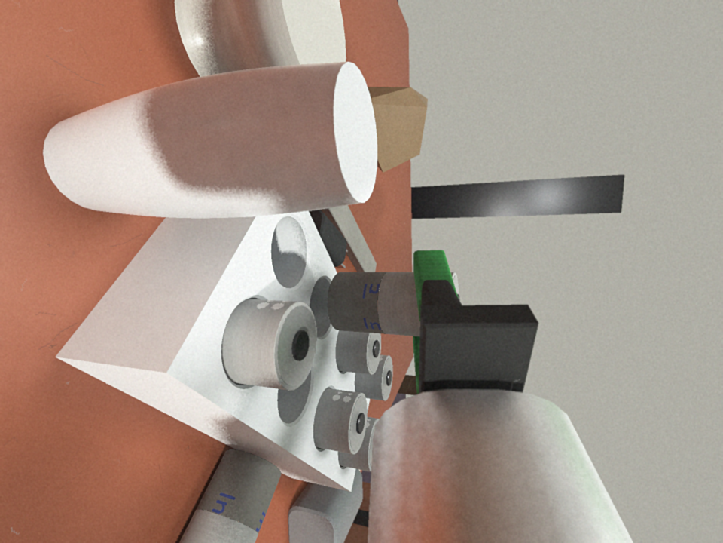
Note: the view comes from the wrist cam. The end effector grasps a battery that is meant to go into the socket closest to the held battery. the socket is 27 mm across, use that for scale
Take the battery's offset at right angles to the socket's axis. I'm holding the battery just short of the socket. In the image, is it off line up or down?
up

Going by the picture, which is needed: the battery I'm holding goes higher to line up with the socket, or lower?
lower

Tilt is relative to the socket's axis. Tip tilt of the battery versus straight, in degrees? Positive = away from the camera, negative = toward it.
+3°
